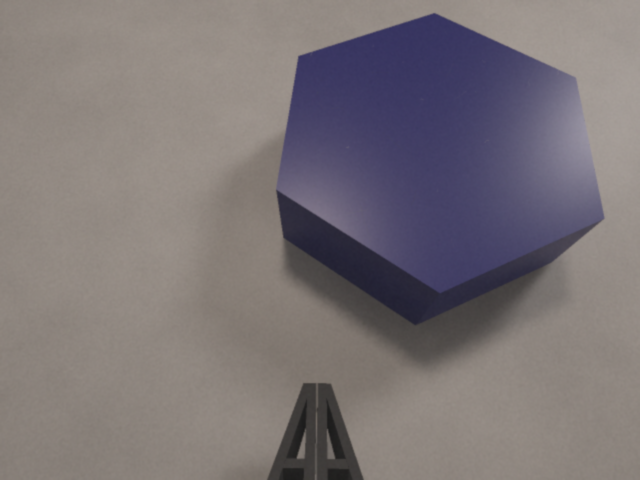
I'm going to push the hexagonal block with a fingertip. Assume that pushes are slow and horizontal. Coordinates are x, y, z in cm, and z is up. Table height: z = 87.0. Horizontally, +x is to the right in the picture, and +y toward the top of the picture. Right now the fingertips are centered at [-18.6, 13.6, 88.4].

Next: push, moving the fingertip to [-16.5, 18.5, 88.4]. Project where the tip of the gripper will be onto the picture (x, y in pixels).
[397, 195]

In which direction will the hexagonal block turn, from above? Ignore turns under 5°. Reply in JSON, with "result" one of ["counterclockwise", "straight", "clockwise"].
{"result": "straight"}
